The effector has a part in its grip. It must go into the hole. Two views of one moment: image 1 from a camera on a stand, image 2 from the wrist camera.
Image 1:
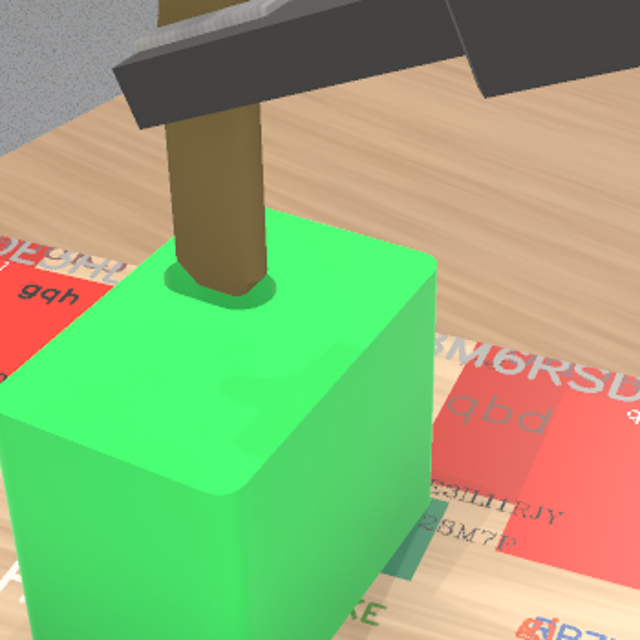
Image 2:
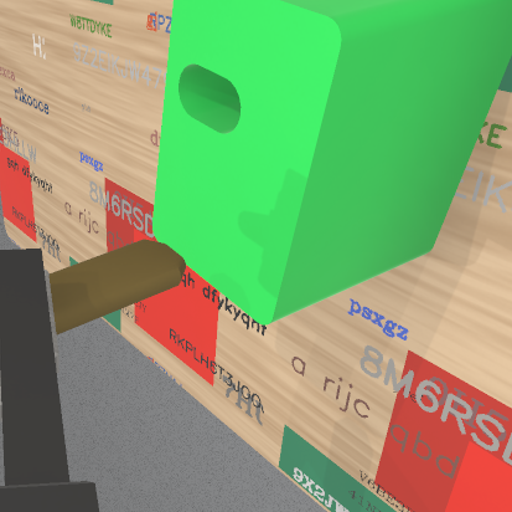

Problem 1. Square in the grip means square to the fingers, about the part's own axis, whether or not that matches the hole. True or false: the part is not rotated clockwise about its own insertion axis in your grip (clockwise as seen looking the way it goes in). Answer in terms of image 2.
True
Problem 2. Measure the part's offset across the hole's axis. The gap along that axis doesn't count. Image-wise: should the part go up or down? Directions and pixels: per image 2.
Up
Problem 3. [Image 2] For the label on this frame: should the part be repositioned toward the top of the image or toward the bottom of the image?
Top
